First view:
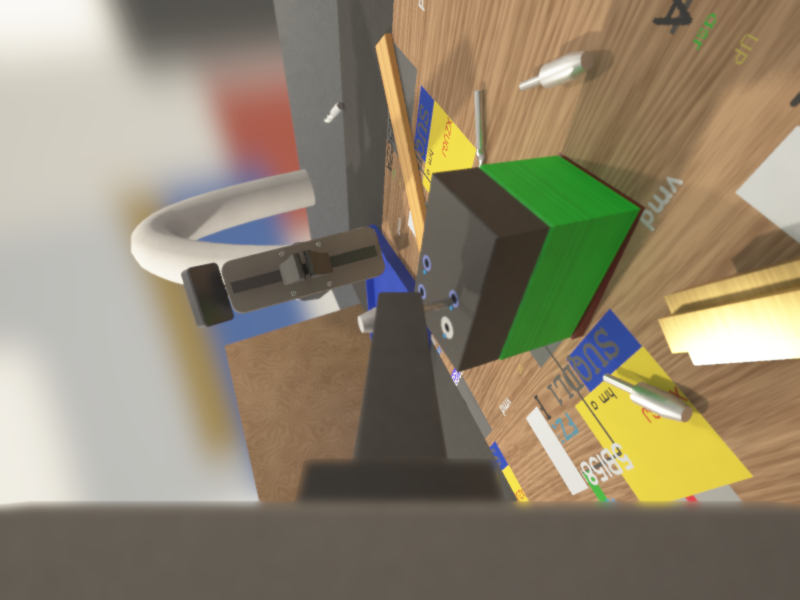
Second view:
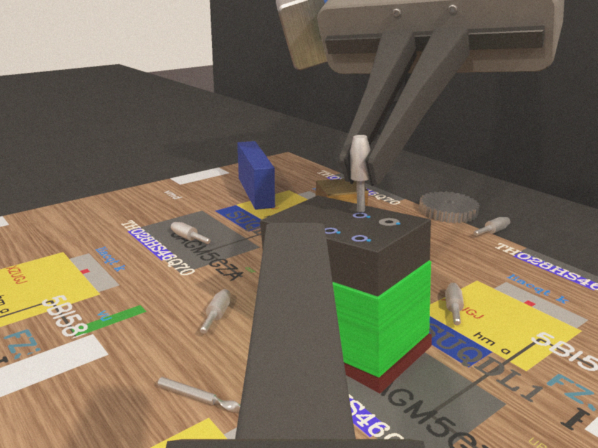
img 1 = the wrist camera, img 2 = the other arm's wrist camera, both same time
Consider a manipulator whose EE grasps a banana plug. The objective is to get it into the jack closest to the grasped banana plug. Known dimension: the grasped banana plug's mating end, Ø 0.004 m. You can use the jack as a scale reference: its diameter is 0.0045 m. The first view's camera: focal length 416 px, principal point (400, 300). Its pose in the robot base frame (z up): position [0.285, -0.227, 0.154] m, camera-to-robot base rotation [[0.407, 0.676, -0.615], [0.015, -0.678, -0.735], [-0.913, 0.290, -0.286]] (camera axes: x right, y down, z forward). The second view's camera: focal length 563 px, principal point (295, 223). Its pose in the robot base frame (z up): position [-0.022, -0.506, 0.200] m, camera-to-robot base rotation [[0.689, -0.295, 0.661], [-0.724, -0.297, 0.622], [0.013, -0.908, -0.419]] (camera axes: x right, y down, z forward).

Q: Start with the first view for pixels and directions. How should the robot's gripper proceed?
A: Move the banana plug 0.7 mm toward the top of the picture and 0.8 mm away from the viewer. Then push it straight in.
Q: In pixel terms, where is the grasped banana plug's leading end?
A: (451, 301)
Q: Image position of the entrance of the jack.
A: (453, 298)
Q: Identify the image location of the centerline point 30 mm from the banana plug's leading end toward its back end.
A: (382, 318)
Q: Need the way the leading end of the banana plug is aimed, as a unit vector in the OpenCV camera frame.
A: [0.92, -0.22, 0.32]
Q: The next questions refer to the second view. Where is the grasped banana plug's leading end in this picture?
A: (361, 211)
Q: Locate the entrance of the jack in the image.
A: (360, 215)
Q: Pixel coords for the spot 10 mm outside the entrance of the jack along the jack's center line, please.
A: (359, 196)
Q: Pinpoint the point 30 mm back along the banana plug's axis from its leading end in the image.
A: (360, 154)
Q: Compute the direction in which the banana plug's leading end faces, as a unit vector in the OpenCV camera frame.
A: [0.06, 0.92, 0.39]
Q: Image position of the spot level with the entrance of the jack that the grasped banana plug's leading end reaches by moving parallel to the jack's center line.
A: (361, 214)
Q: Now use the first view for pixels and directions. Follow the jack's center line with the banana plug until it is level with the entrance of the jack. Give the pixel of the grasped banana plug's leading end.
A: (455, 300)
